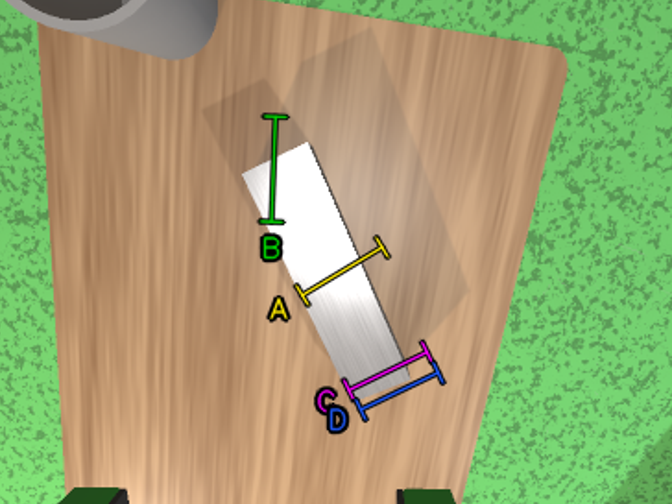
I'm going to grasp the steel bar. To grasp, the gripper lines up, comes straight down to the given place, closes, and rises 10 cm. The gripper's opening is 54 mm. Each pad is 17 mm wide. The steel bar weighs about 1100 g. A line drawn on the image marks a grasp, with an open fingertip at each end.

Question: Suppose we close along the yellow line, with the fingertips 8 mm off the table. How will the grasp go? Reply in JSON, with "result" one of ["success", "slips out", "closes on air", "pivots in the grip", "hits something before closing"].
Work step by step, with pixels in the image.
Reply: Open fingertips: (302, 295) and (382, 247)
Way in: clear.
The fingers overlap it by 20 mm from their tips.
Width at the pads: 38 mm
Once gripped, the pads press on it about 5° from head-on.
Weight: about 1100 g
Center of mass: (333, 278), 1 mm horizontally from the middle of where it's gripped
The pads can hold that.
Answer: {"result": "success"}
